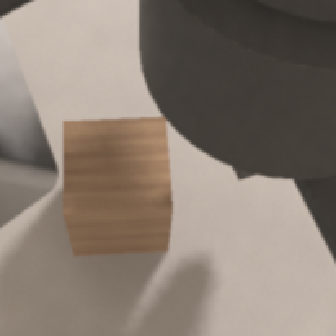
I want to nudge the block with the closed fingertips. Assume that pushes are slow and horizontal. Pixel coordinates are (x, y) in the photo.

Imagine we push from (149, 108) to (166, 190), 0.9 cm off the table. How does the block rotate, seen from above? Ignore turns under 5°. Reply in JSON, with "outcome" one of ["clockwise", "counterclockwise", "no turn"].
{"outcome": "clockwise"}
